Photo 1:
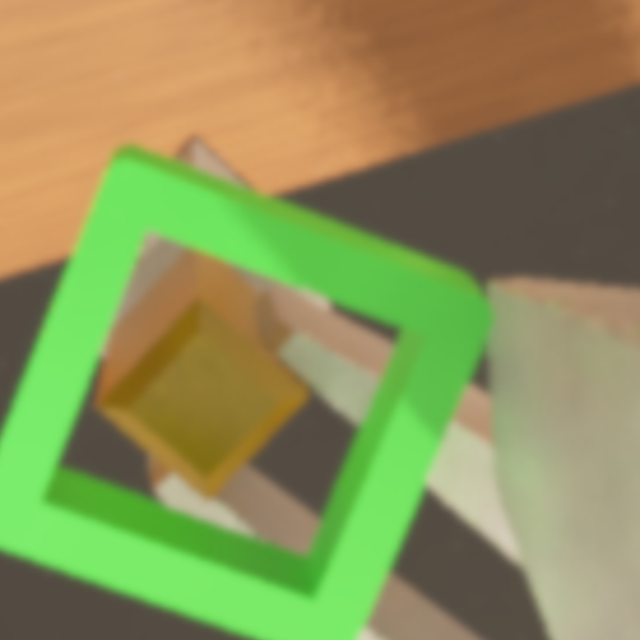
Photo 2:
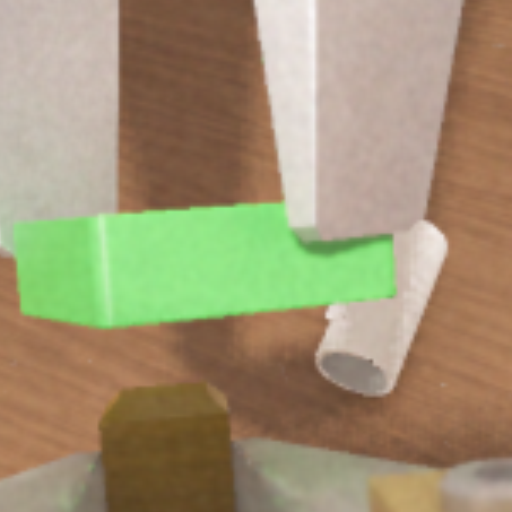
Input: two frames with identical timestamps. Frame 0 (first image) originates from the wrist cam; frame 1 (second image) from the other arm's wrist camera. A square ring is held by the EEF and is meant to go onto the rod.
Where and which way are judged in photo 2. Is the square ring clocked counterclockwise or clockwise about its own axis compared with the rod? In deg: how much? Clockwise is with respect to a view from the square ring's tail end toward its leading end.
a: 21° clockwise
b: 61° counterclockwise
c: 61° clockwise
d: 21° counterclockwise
d
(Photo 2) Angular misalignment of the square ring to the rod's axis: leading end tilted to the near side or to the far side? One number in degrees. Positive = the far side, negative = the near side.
0
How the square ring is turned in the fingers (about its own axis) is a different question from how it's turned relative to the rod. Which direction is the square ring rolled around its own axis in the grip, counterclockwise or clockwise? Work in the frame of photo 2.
clockwise
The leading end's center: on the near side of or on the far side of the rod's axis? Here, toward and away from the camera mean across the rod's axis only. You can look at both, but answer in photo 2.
far side
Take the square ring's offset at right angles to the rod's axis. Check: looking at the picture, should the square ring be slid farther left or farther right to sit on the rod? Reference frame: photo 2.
Farther left
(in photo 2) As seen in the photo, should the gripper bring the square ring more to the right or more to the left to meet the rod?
It should bring it more to the left.
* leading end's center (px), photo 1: (230, 385)
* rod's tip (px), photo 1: (203, 406)
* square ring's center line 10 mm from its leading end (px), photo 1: (233, 418)
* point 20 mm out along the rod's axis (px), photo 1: (204, 474)
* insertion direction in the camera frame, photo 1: [-0.08, -0.19, 0.98]
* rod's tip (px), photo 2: (163, 390)
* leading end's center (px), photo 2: (199, 306)
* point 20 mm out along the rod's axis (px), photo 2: (148, 204)
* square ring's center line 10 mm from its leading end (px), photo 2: (191, 213)
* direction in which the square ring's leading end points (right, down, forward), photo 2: [0.07, 0.99, 0.14]
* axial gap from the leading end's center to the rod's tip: 8.7 mm
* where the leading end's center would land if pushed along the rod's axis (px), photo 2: (205, 385)
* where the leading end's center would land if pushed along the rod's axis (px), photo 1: (228, 360)
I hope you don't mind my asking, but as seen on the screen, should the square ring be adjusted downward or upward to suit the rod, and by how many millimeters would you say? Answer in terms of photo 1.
Downward, 4.1 mm
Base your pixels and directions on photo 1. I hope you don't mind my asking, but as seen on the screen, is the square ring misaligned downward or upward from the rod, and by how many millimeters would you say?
Upward, 4.1 mm
